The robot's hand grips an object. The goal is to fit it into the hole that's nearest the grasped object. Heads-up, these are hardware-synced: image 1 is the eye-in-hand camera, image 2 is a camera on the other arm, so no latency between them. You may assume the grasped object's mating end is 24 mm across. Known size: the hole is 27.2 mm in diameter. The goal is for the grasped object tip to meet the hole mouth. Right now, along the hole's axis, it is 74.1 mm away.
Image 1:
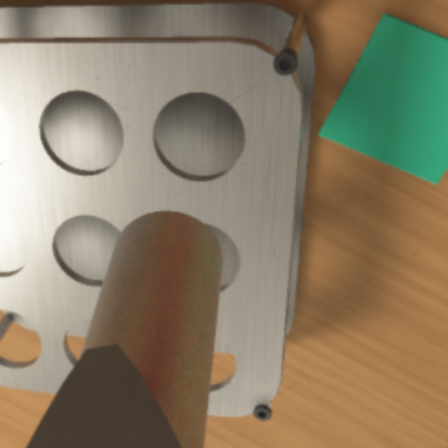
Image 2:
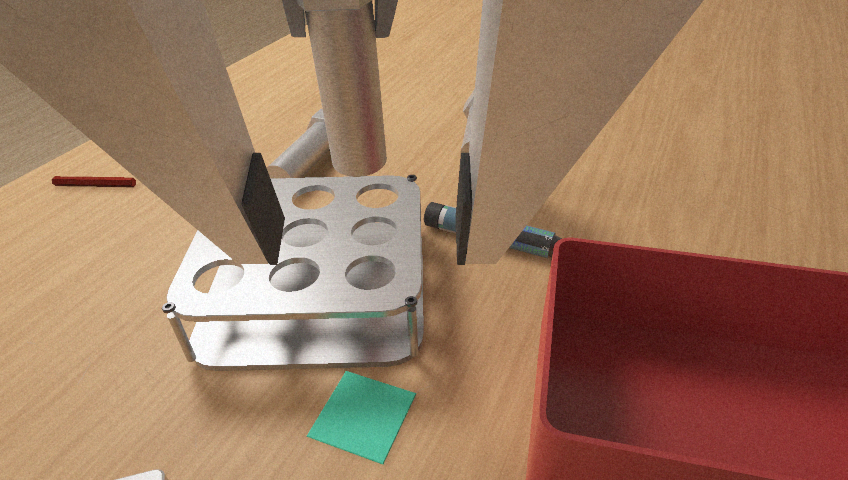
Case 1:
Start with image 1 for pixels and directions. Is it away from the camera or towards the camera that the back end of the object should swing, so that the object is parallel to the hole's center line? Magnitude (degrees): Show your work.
Tip at (167, 260)
30 mm back along its center line: (151, 339)
If it were straight, that would be at (133, 337)
The difference has a component of 5.2 px towards the camera
At about 4.13 px/mm, that's 5.2 / 4.13 = 1.3 mm
Its back end leans asin(1.3 / 30) = 2° that way, so its tip points away from the camera
Answer: away, 2 degrees

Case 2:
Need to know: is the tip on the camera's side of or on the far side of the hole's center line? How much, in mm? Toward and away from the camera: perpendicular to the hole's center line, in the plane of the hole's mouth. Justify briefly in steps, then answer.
Image 1: tip at (167, 260), hole at (198, 138)
Image 2: tip at (359, 159), hole at (370, 272)
Let g be the gap along the axis, d the offset away from image 1's camera, and s the offset to the right in image 1
s ≈ 6.1 mm
In image 1 it looks 25.7 mm out along the axis: 0.41 g + 0.91 d - 0.03 s = 25.7
In image 2 it looks 49.6 mm out along the axis: 0.74 g + 0.35 d - 0.57 s = 49.6
Solving: g = 74.1 mm, d = -4.9 mm
Answer: camera's side, 4.9 mm

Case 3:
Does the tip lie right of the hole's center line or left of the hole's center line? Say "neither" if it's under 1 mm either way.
right

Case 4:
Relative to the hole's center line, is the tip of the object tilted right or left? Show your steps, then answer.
Tip at (167, 260)
30 mm back along its center line: (151, 339)
If it were straight, that would be at (133, 337)
The difference has a component of 16.8 px right
At about 5.24 px/mm, that's 16.8 / 5.24 = 3.2 mm
Its back end leans asin(3.2 / 30) = 6° that way, so its tip points left
Answer: left
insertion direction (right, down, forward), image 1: [0.32, -0.58, 0.75]
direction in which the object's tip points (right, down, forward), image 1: [0.21, -0.60, 0.78]
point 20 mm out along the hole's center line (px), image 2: (367, 243)
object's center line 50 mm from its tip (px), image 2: (345, 52)
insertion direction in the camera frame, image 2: [0.02, 0.77, 0.63]
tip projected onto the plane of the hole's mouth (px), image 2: (373, 281)
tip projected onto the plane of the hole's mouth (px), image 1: (224, 132)
